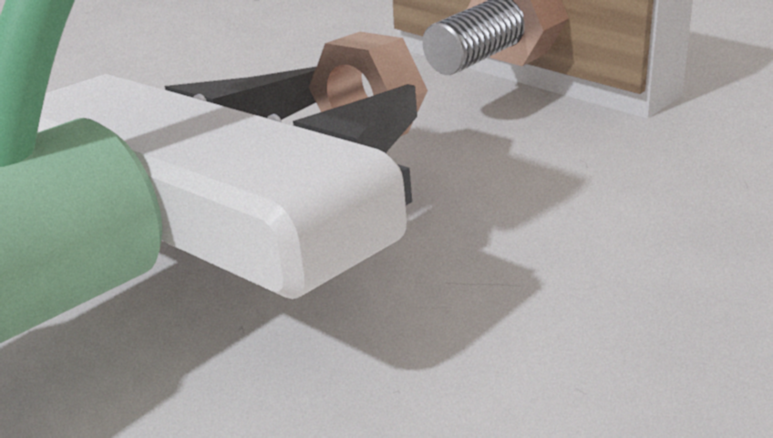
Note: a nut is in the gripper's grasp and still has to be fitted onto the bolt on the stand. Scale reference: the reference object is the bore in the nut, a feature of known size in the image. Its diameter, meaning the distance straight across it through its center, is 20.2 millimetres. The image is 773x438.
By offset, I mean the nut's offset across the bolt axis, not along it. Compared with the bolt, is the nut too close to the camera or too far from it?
Too close
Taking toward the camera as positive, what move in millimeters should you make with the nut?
-5.7 mm
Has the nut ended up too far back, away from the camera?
No
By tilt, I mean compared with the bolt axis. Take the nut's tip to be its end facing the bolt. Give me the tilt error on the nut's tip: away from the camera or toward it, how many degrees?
Away from the camera, 5°
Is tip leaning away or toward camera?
away
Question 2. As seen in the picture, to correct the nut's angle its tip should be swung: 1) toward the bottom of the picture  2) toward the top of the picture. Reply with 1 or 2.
2
